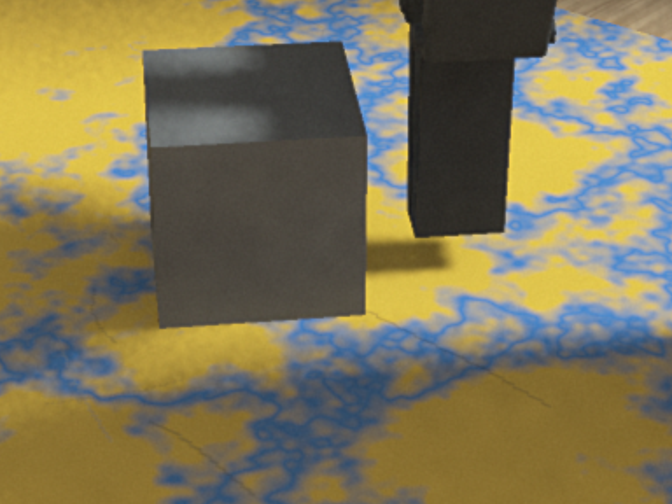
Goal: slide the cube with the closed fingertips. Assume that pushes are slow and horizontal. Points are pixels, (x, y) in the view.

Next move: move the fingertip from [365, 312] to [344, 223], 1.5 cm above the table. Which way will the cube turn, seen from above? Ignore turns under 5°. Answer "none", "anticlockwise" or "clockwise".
anticlockwise
